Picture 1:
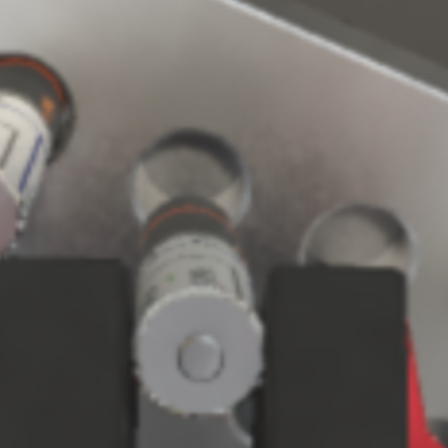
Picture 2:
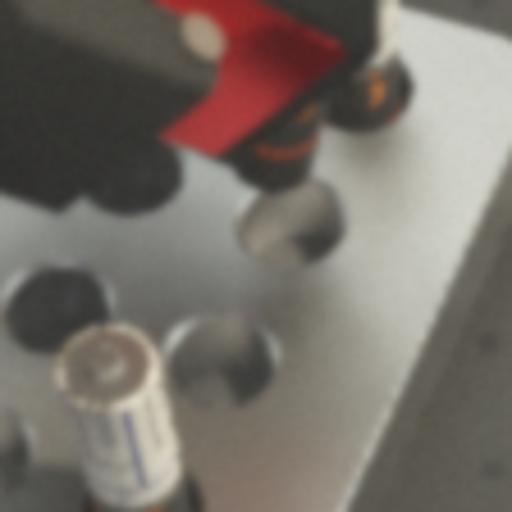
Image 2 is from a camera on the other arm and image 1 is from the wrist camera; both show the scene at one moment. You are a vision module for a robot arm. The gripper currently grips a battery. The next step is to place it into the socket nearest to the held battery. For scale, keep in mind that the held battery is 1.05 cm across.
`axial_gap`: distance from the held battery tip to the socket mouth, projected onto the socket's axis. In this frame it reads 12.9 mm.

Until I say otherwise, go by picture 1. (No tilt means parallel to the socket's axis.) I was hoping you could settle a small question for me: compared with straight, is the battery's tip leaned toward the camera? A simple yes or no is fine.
No
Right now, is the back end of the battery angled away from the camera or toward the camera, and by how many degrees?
Toward the camera, 11 degrees
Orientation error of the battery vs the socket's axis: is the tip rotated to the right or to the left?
Left
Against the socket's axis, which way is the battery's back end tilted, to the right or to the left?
Right
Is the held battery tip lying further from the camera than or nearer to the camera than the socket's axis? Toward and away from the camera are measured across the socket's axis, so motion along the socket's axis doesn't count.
Further
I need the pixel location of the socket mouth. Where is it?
(190, 187)
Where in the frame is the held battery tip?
(188, 242)
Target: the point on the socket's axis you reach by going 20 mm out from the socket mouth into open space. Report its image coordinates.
(186, 253)
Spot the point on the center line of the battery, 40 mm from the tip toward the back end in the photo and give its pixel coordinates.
(198, 341)
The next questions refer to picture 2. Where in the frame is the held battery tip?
(270, 158)
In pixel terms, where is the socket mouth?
(291, 220)
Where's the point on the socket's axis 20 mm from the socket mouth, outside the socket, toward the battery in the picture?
(280, 122)
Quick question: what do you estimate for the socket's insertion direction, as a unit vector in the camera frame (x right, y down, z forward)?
[0.05, 0.48, 0.88]
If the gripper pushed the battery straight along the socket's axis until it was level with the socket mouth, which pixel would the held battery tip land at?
(278, 221)
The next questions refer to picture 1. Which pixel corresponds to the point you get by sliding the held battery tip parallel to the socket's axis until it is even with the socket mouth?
(190, 201)
